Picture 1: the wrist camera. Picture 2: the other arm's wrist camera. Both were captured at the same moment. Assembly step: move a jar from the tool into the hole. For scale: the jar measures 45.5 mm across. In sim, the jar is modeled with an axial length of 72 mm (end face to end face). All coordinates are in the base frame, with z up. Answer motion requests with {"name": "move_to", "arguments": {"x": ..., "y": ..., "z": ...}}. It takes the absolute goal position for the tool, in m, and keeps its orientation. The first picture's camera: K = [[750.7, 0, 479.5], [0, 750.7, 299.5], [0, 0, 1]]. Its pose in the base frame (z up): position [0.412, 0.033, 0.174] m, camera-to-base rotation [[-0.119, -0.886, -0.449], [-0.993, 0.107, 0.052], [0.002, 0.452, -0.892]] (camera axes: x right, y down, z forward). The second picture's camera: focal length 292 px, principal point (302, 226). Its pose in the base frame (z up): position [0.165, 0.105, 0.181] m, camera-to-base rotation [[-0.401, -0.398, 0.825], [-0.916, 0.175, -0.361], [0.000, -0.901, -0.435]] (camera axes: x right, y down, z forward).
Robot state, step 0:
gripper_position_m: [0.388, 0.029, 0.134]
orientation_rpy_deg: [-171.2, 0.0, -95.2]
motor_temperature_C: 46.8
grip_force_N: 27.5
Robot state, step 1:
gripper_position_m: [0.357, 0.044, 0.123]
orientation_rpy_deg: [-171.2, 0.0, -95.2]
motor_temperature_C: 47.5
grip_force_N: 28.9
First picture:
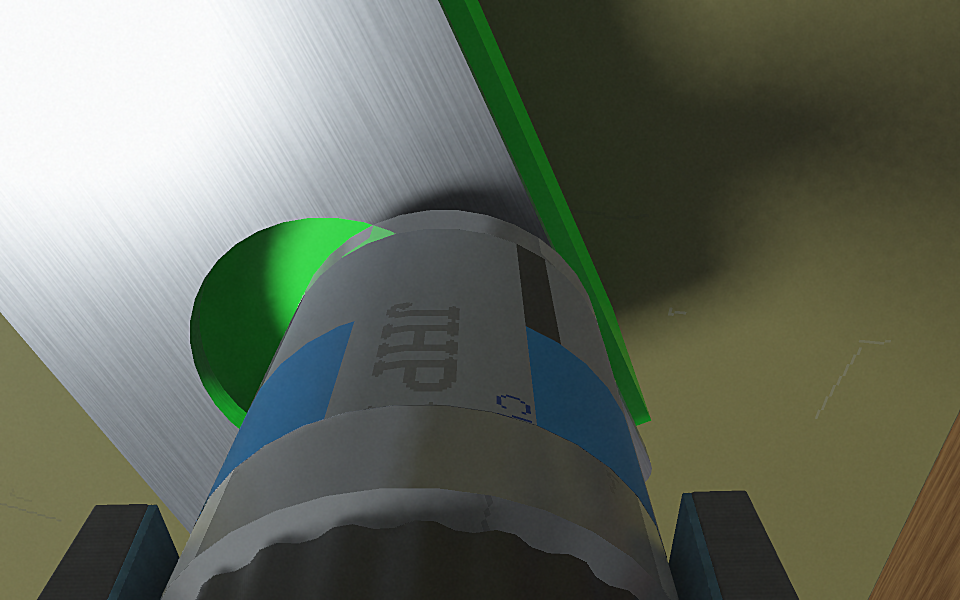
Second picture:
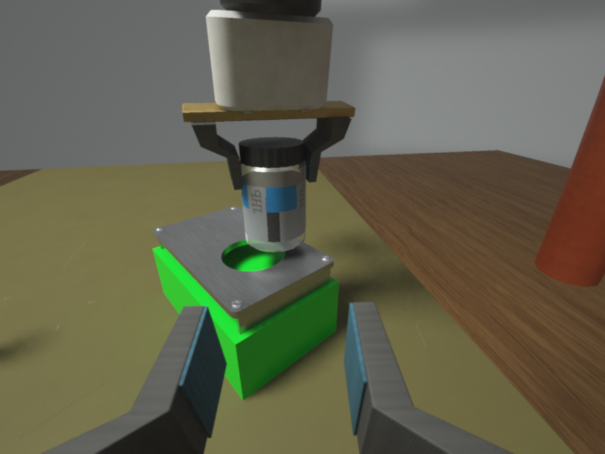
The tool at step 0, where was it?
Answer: [0.388, 0.029, 0.134]

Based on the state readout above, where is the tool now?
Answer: [0.357, 0.044, 0.123]
